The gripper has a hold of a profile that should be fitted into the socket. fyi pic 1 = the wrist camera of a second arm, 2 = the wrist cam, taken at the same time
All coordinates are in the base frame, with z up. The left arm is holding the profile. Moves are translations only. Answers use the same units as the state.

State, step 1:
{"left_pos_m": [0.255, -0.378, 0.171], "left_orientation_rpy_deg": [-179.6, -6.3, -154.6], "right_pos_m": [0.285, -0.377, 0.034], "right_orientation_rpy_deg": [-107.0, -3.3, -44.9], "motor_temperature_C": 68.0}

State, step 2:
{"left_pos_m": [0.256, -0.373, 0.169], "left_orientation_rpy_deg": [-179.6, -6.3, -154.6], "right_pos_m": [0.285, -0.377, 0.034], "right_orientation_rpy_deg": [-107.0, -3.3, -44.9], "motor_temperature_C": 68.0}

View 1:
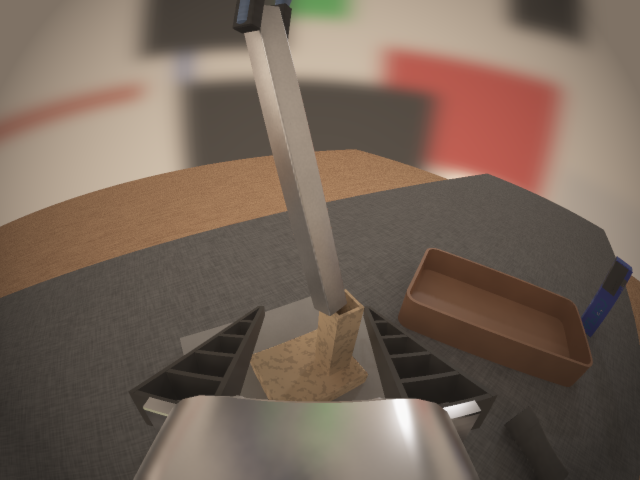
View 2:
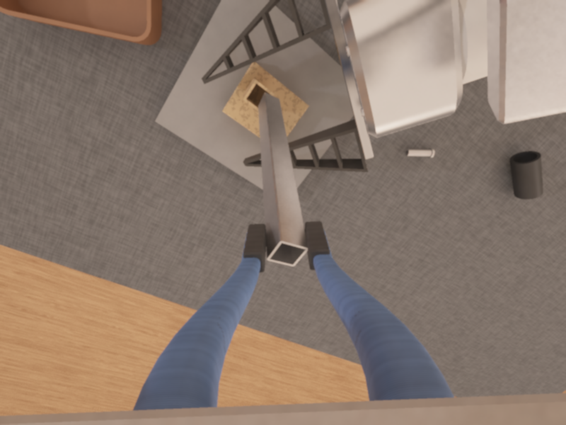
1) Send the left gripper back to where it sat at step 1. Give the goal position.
[0.255, -0.378, 0.171]
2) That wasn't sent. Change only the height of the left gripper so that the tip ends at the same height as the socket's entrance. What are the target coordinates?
[0.256, -0.373, 0.167]
